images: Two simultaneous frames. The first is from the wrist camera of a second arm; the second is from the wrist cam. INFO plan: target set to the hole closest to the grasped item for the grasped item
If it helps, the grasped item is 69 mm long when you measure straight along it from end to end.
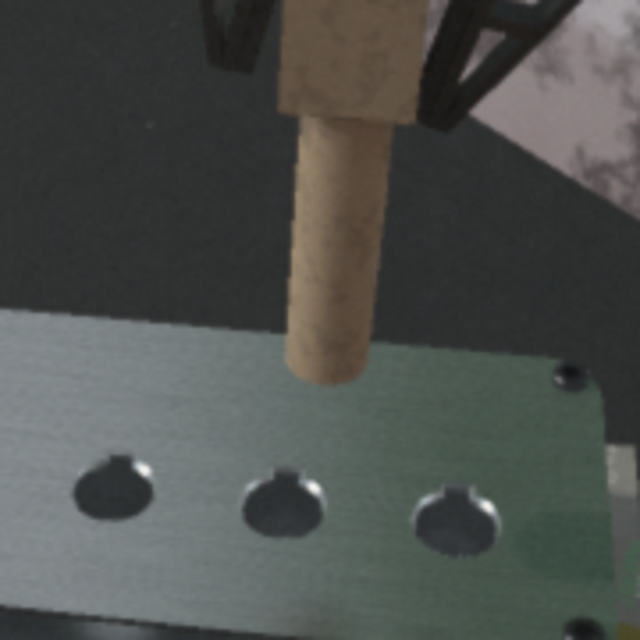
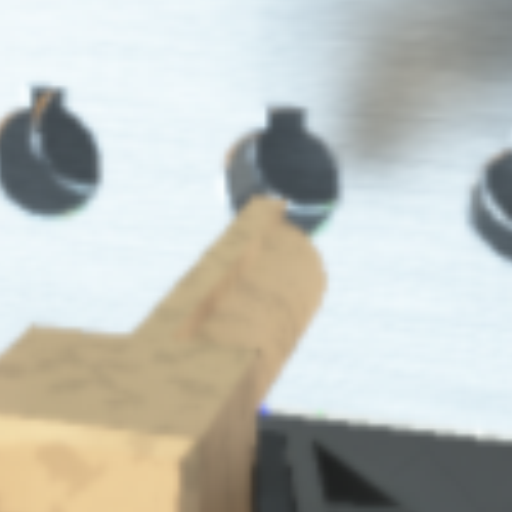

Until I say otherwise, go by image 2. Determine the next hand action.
Shift the grasped item 5.3 mm left and 1.4 mm up in the image. Then push it straight in.

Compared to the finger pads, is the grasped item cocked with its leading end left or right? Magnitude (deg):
Right, 13°

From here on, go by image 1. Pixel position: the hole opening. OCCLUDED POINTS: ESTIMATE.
[282, 506]

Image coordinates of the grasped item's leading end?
[326, 361]

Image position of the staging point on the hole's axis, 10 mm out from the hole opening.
[285, 463]

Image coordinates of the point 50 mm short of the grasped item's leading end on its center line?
[351, 69]

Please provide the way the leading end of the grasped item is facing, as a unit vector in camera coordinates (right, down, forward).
[0.00, 0.73, 0.69]

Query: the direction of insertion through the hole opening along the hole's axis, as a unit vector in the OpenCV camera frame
[0.01, 0.73, 0.69]

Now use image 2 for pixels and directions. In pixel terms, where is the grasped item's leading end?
[266, 276]

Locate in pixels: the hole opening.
[280, 185]

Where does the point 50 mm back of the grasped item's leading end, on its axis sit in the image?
[135, 453]

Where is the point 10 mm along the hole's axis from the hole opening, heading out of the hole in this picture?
[263, 204]

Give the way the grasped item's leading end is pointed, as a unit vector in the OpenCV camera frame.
[0.22, -0.27, 0.94]

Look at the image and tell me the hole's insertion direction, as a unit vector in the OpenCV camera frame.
[0.23, -0.27, 0.93]

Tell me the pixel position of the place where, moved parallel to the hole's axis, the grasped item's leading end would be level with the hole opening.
[325, 199]

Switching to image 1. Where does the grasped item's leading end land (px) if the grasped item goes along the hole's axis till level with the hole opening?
[314, 514]
